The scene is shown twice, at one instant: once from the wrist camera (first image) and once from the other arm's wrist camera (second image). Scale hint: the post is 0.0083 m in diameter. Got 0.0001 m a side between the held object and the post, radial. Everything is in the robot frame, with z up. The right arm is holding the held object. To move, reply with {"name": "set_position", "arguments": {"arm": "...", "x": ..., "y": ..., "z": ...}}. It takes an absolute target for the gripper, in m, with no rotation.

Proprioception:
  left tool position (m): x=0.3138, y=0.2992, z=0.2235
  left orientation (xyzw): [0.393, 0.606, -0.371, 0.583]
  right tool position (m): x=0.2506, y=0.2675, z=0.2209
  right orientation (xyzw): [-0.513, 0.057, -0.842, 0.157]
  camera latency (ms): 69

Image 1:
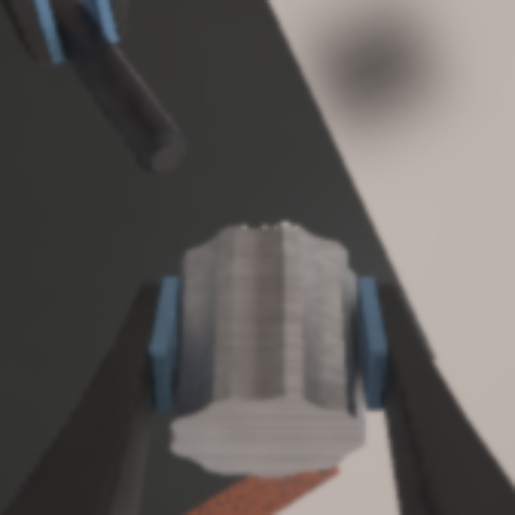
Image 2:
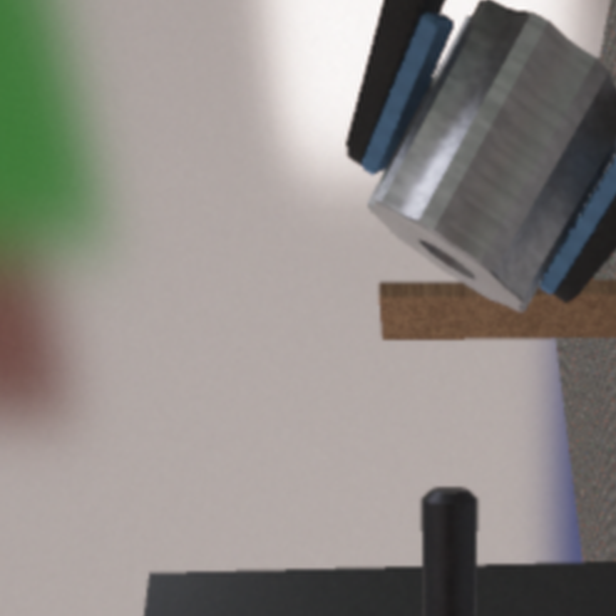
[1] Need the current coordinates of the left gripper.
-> x=0.3138, y=0.2992, z=0.2235
